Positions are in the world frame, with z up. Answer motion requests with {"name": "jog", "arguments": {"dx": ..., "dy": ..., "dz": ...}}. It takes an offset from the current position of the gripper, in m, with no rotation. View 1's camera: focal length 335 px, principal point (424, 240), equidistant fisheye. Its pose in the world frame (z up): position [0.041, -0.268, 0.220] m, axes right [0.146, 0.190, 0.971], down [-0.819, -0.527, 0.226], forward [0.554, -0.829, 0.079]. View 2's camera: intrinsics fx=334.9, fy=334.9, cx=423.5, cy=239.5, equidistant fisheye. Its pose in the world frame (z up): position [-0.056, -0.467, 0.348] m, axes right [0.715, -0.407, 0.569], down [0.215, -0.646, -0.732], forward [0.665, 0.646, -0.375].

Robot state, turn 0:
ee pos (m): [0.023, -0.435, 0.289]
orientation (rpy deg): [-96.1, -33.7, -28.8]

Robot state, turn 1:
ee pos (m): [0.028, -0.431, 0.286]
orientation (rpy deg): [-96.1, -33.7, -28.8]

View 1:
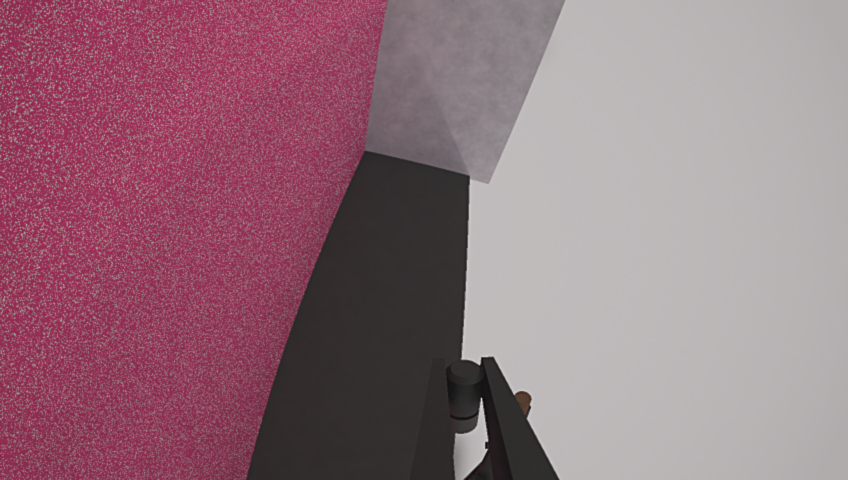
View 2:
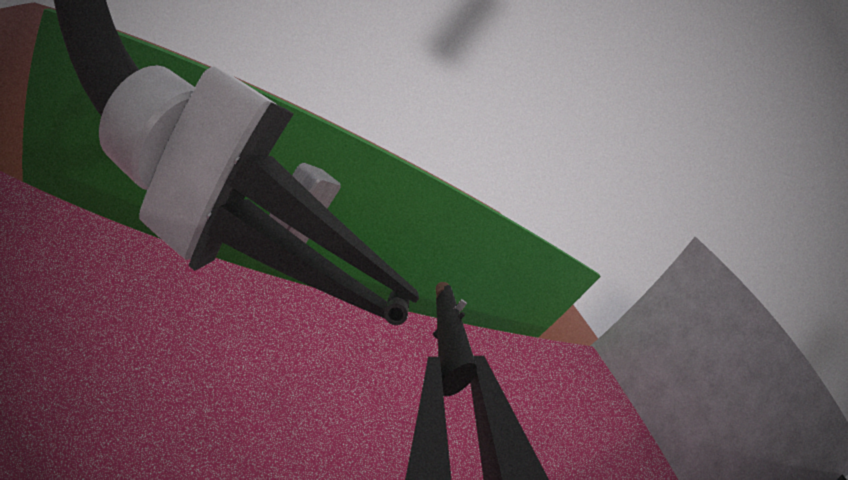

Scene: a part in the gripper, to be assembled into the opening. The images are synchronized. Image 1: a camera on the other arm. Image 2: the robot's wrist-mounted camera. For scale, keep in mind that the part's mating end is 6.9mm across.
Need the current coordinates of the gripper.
[0.028, -0.431, 0.286]
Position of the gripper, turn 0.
[0.023, -0.435, 0.289]
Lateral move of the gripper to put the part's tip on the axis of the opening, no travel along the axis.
{"name": "jog", "arguments": {"dx": -0.012, "dy": 0.002, "dz": -0.024}}
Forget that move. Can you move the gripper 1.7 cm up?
{"name": "jog", "arguments": {"dx": 0.000, "dy": 0.000, "dz": 0.017}}
